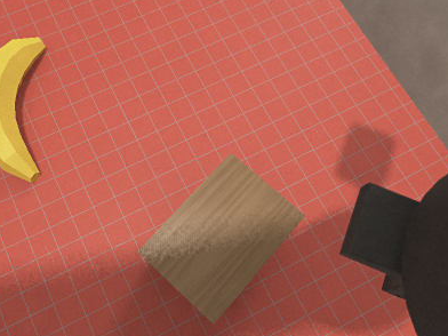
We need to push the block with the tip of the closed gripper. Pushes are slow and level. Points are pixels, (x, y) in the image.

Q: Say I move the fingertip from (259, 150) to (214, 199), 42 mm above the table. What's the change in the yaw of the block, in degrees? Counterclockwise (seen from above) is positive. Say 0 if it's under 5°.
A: 22
